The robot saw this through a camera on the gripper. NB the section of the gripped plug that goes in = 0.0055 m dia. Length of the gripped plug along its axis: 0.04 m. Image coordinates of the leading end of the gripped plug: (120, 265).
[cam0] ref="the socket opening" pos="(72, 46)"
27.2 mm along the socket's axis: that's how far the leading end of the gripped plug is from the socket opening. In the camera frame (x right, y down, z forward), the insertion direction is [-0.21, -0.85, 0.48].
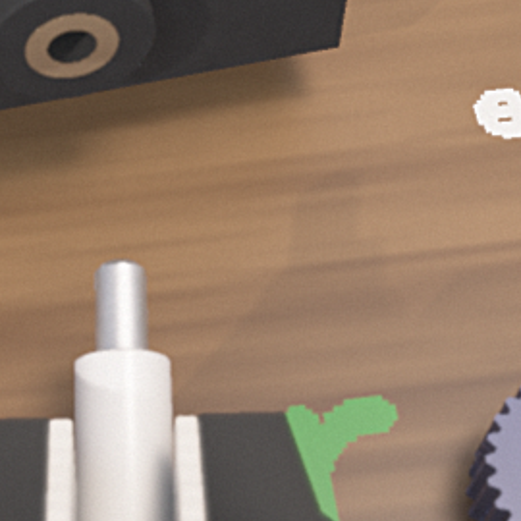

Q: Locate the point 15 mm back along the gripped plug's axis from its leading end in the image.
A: (123, 401)
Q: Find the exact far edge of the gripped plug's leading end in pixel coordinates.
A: (122, 272)
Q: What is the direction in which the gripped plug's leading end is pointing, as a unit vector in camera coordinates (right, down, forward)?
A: [-0.03, -0.93, 0.36]
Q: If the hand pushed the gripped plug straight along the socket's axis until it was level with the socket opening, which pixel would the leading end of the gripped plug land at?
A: (74, 69)
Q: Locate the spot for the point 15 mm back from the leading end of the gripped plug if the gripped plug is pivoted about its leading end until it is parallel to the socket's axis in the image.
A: (149, 391)
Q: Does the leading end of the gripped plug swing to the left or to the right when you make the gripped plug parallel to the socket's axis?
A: Left
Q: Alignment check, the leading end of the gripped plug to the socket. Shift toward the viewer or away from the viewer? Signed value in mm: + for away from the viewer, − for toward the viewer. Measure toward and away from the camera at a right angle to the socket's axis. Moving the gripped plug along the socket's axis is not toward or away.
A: -4.2
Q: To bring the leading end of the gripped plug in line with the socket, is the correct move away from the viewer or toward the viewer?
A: Toward
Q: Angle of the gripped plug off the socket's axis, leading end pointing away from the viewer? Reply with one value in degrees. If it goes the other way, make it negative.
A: -8
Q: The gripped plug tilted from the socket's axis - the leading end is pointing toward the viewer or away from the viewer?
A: Toward
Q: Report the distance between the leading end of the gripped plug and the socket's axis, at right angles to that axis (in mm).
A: 4.2 mm
